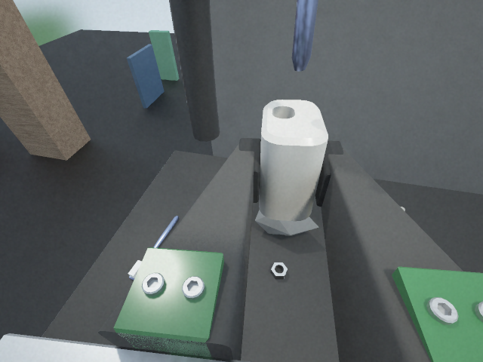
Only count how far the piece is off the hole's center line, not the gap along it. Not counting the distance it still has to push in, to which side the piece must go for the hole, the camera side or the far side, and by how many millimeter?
To the far side, 1.9 mm.
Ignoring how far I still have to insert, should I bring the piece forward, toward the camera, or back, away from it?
I should bring it back.
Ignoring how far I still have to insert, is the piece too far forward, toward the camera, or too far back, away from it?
It's too far forward.
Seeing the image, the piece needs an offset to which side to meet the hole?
The left
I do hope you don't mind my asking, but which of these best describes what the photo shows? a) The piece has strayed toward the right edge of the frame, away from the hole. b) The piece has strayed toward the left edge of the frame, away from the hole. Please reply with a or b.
a
